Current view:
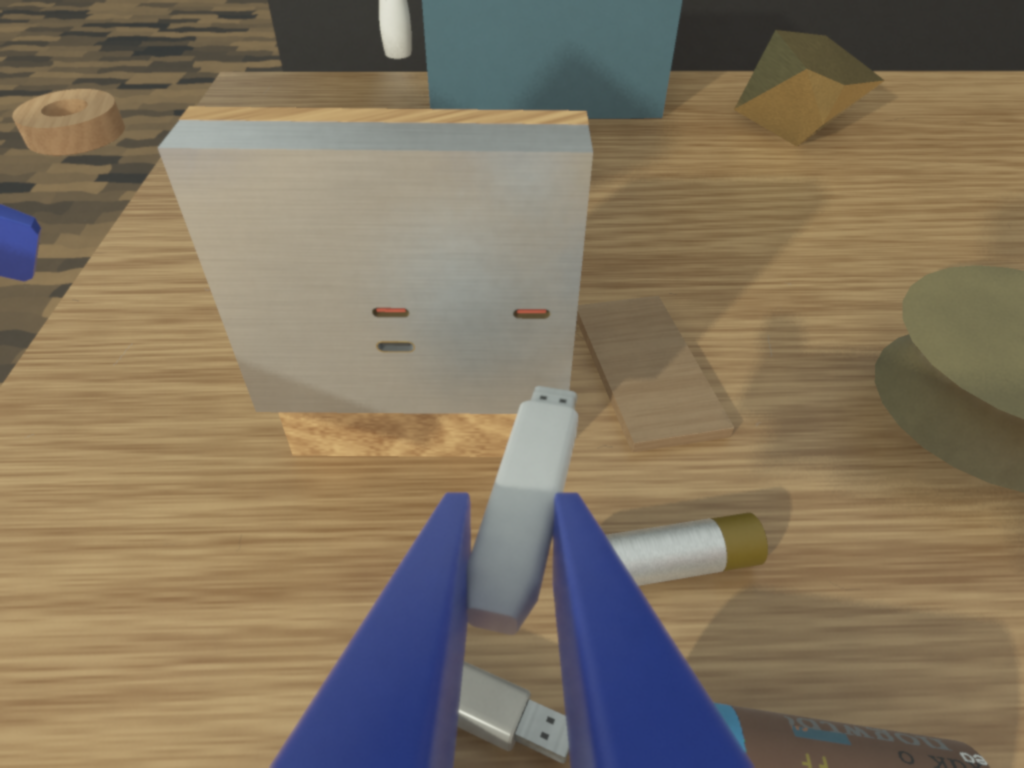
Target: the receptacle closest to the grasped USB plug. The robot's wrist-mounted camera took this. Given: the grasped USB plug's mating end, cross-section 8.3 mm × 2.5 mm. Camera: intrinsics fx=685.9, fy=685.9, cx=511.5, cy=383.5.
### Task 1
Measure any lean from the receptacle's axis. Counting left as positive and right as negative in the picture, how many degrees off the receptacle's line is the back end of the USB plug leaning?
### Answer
13°
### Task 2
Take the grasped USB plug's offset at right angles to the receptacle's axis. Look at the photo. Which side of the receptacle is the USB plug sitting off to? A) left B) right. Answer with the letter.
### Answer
B
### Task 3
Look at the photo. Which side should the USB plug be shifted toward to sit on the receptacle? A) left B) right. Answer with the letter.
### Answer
A
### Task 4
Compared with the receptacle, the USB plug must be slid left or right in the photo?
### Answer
Left
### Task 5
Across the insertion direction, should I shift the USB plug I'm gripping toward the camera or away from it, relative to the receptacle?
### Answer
I should shift it away from the camera.
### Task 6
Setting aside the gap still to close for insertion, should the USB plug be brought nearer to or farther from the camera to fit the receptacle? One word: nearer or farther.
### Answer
farther
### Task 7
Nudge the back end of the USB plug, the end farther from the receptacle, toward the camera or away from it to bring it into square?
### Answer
Away from it
